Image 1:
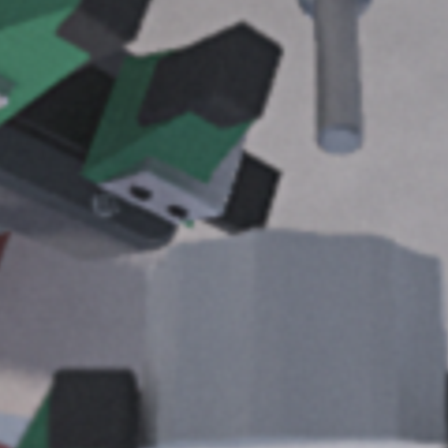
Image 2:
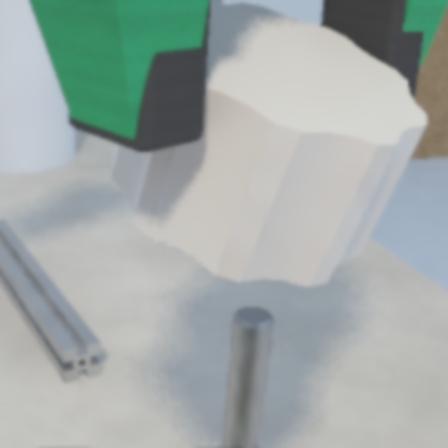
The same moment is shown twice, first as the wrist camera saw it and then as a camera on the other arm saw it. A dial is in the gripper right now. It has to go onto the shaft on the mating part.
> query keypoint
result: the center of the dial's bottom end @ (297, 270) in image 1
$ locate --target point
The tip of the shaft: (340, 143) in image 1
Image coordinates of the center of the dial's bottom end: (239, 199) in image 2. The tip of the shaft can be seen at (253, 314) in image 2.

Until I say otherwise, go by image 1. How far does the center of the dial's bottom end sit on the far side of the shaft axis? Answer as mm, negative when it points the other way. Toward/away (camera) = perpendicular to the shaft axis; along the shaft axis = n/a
0.1
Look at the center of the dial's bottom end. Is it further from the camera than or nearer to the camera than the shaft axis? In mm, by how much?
0.1 mm further
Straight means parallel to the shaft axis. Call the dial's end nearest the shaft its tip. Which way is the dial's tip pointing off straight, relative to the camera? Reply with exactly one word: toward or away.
toward
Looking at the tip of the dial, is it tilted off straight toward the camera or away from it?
Toward
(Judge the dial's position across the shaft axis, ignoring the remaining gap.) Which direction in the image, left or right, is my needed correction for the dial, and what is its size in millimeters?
Right, 5.8 mm
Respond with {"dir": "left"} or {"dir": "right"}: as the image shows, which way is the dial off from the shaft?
{"dir": "left"}
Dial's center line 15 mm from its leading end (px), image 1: (296, 394)
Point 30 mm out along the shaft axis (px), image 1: (347, 338)
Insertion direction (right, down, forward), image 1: [-0.02, -0.81, 0.59]
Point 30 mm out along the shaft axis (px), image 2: (271, 124)
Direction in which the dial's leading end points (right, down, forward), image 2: [-0.25, 0.68, 0.69]
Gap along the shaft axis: 20.3 mm
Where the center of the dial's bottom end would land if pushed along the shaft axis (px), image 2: (229, 327)
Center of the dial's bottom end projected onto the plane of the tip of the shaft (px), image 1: (297, 144)
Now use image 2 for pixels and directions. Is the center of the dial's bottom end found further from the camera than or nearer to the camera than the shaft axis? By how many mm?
4.6 mm nearer
